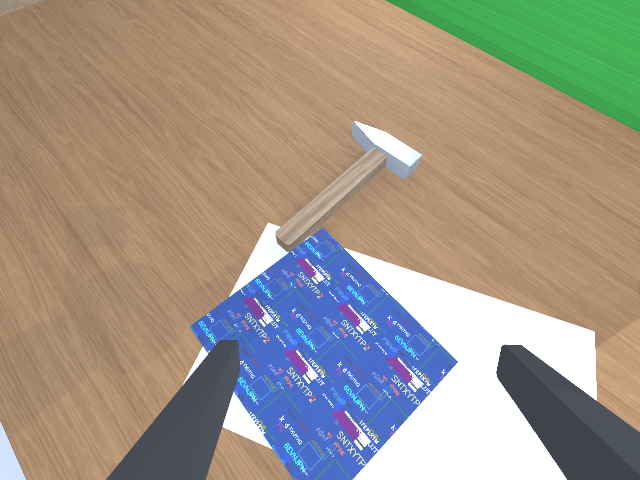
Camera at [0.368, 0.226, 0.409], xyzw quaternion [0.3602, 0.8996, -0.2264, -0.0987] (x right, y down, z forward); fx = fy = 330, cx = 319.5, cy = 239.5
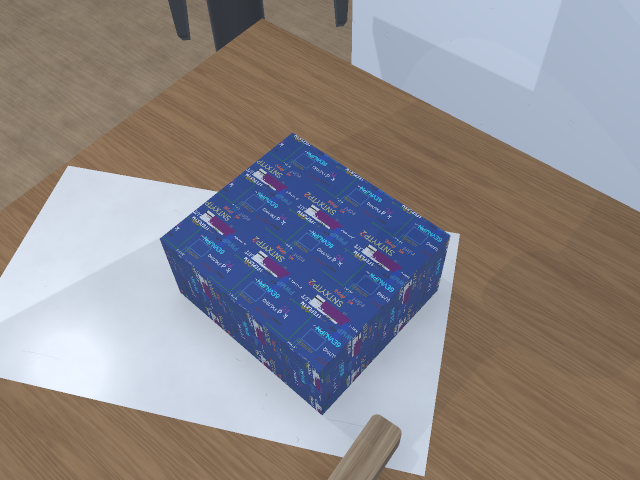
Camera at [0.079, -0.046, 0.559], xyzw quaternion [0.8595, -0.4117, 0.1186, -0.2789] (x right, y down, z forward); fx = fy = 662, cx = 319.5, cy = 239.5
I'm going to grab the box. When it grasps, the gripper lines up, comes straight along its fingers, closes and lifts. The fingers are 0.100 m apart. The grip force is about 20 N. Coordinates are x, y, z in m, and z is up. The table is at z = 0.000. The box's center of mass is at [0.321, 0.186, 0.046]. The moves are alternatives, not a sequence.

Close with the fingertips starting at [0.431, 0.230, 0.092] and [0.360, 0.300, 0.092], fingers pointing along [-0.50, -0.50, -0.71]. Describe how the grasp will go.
It slips out as the fingers close.

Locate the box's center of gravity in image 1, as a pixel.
[320, 352]

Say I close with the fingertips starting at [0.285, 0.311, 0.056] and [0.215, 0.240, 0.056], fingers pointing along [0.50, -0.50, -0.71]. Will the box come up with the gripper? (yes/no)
no
